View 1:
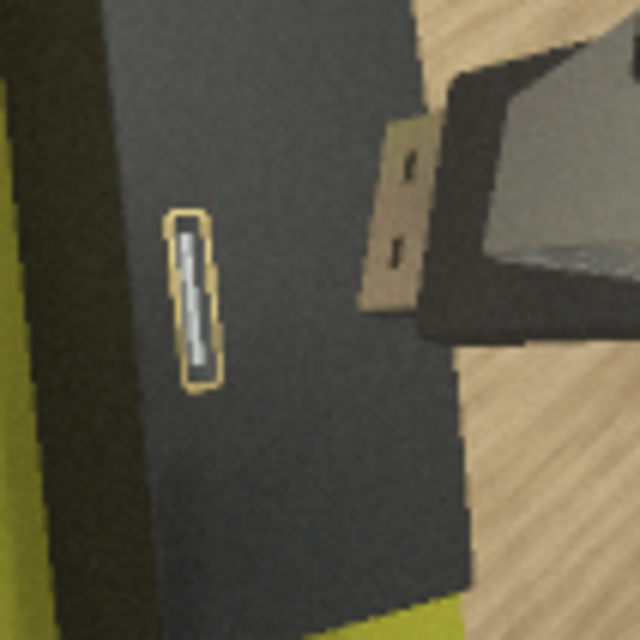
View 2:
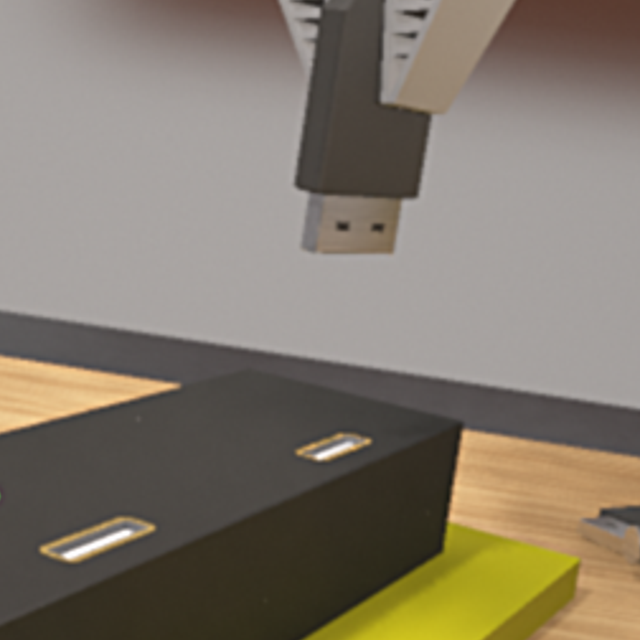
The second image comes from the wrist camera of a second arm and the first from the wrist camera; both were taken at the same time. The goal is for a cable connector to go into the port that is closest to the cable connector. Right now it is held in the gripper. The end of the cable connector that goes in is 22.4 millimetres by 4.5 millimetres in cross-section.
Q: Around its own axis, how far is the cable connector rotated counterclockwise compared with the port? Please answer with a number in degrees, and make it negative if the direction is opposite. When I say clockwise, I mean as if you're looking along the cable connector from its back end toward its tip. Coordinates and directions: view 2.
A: -20
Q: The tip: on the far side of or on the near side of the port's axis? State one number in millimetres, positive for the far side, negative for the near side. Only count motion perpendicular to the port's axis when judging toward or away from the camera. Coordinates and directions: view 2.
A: -6.4
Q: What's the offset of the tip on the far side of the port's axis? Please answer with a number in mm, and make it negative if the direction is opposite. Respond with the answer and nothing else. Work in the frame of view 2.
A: -6.4
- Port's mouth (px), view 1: [195, 299]
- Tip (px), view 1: [387, 219]
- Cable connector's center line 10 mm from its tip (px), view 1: [446, 211]
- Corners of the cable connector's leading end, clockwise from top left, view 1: [386, 119], [416, 131], [386, 321], [356, 311]
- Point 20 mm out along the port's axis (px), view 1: [283, 292]
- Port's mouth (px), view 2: [334, 446]
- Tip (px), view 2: [347, 251]
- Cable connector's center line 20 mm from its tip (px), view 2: [364, 150]
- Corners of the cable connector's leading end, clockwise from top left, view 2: [298, 248], [378, 250], [395, 254], [315, 253]
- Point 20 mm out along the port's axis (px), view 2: [348, 350]
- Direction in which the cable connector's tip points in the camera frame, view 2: [-0.14, 0.98, 0.16]
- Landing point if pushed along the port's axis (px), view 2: [318, 452]
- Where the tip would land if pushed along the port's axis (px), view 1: [191, 246]
